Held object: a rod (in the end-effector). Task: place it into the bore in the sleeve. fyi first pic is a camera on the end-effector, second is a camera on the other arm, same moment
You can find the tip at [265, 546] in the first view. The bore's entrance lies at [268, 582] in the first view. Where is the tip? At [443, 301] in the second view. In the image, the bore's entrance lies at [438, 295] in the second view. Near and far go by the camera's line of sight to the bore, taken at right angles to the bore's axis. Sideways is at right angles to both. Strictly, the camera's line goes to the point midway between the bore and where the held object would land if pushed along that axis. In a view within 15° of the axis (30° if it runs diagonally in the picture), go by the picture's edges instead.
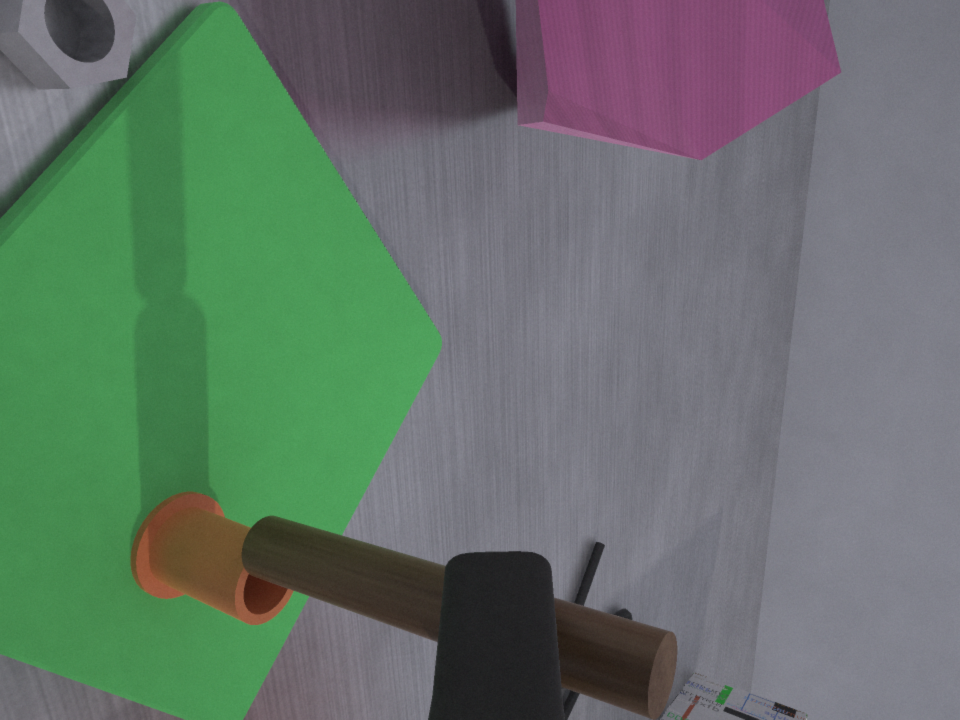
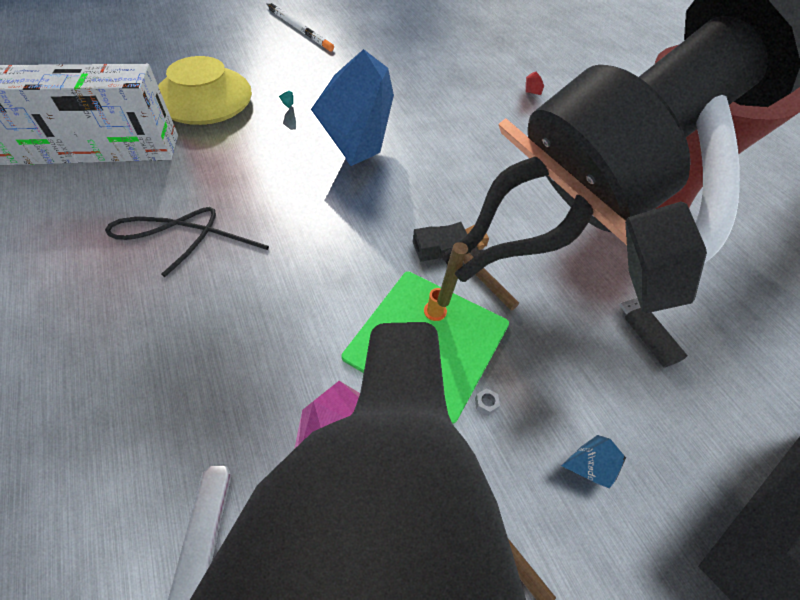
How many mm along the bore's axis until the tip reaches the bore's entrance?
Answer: 0.9 mm
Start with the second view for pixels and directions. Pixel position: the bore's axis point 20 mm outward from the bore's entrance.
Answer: [442, 275]
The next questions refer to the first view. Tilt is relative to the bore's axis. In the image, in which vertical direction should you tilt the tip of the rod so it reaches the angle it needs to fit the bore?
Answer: Up
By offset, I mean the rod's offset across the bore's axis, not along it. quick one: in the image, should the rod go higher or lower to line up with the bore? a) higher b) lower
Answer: b
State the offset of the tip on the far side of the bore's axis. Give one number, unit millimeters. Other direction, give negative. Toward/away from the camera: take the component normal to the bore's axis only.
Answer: -4.7
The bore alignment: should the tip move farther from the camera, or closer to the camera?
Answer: farther
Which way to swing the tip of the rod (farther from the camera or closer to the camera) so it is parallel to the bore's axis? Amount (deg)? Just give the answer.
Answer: closer, 3°
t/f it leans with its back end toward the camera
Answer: true
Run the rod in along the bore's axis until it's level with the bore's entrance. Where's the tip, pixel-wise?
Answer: [261, 544]
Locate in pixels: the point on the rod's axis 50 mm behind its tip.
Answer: [623, 662]
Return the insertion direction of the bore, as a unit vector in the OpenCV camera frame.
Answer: [-0.85, -0.16, 0.50]
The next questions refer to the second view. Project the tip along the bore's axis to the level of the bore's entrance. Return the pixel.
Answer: [443, 302]
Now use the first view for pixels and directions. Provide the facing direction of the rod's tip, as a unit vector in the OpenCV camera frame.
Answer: [-0.84, -0.10, 0.53]
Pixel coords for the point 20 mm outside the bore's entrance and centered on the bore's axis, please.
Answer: [385, 632]
